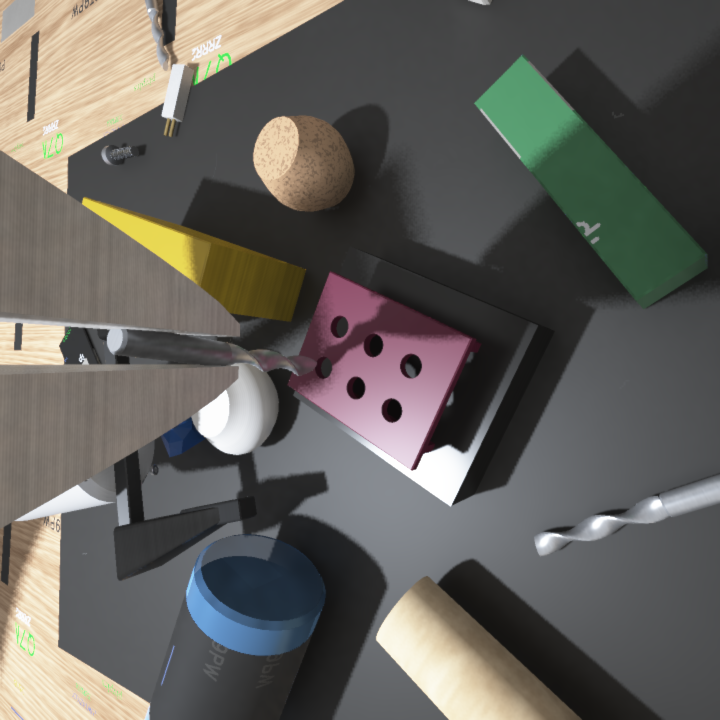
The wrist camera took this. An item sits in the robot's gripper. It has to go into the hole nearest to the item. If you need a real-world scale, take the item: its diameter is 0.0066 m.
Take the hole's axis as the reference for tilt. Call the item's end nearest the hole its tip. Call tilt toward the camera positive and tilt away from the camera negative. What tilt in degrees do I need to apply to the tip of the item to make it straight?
+5°
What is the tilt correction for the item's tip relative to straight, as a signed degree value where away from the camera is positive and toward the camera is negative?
-5°
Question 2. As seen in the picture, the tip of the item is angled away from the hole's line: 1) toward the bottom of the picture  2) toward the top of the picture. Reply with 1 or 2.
1
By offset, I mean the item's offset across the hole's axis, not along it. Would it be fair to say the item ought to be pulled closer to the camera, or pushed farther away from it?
pulled
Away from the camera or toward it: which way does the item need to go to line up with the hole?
toward
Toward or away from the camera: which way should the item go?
Toward the camera
